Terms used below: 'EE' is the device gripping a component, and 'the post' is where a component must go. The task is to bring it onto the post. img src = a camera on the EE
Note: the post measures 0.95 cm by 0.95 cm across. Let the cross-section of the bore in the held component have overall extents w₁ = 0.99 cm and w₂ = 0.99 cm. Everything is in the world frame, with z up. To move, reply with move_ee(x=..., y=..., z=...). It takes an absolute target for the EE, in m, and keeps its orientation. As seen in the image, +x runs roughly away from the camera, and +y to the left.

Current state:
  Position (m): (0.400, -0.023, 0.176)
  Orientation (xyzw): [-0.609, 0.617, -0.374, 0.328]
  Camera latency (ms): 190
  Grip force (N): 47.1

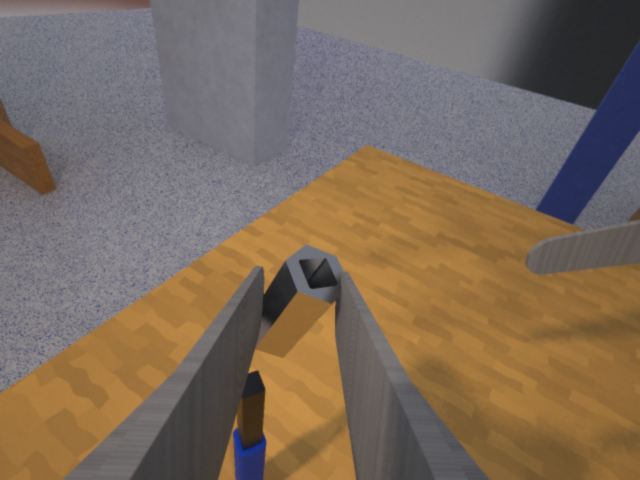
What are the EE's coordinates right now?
(0.400, -0.023, 0.176)
